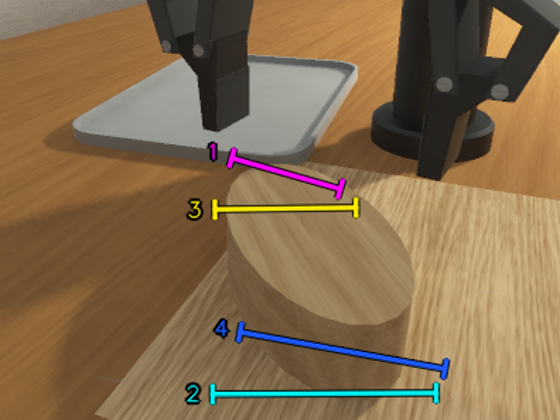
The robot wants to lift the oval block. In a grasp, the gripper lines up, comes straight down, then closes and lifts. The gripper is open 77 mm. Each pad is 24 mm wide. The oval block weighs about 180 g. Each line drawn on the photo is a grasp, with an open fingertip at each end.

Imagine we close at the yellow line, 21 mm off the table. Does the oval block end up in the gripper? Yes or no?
Yes
